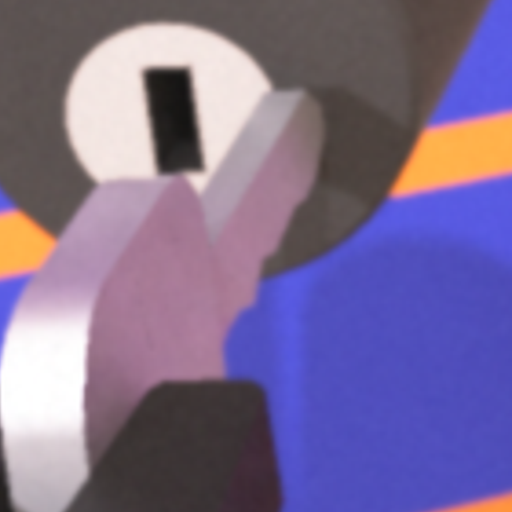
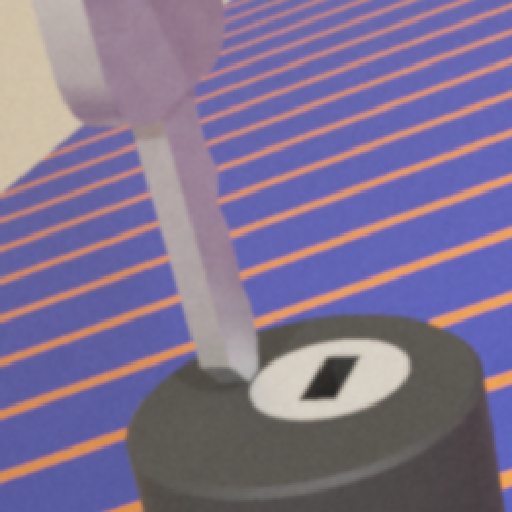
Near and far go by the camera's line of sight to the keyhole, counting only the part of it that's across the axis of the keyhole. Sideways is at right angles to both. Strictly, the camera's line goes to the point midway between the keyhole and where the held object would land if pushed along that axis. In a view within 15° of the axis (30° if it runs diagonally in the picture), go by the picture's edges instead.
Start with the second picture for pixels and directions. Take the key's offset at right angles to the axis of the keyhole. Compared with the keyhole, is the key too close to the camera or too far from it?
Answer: Too far
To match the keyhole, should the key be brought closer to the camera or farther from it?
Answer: Closer
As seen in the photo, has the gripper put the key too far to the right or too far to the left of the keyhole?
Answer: It has put it too far to the left.
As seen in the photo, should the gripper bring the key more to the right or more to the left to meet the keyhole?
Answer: It should bring it more to the right.
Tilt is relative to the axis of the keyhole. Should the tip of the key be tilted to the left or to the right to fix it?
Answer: The tip should be tilted to the left.
